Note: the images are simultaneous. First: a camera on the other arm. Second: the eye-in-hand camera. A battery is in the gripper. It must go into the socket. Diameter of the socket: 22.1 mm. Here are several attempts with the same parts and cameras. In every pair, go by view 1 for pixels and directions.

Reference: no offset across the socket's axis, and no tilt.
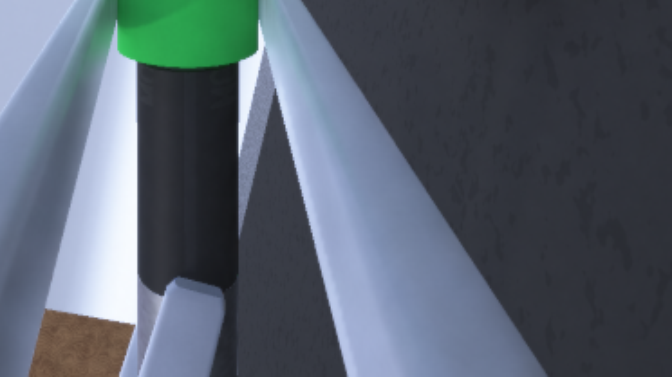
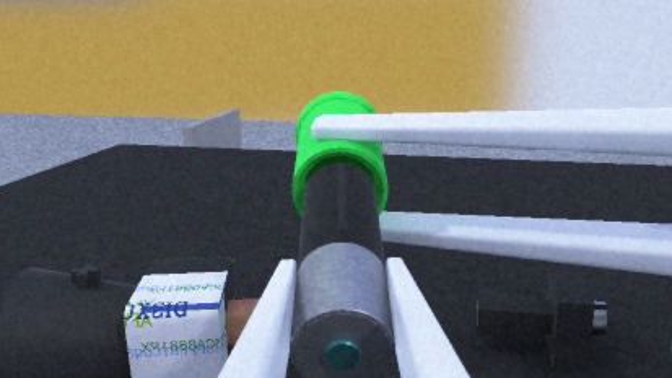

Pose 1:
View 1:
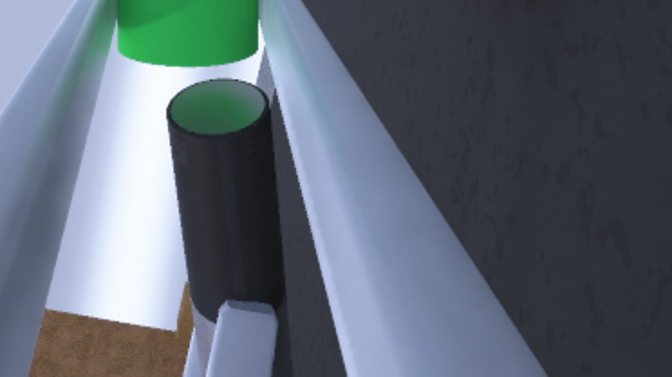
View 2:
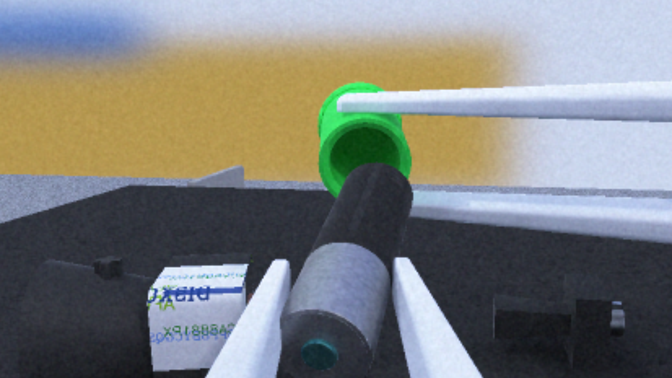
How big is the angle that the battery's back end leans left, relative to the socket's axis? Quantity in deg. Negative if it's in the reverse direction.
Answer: -6
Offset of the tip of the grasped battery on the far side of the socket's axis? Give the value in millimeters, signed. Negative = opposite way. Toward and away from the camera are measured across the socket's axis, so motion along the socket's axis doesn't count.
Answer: -3

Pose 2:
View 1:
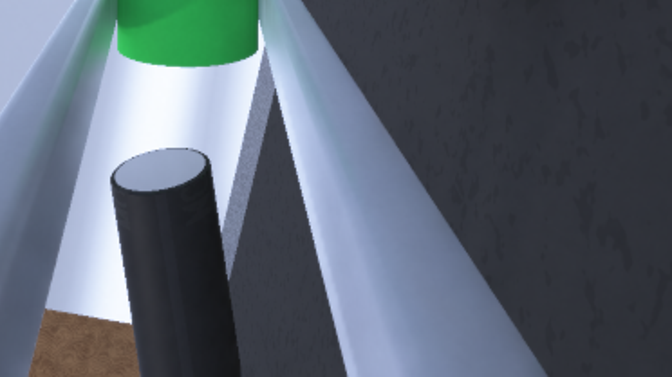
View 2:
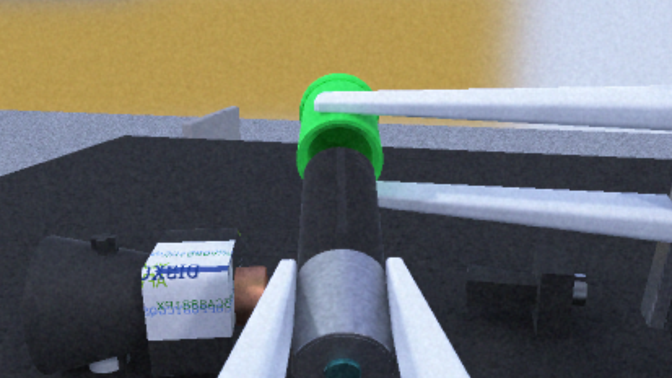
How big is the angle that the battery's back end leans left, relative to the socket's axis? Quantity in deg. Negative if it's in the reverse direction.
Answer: -8
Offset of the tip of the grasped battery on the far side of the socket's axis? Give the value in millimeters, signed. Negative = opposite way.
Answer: 0
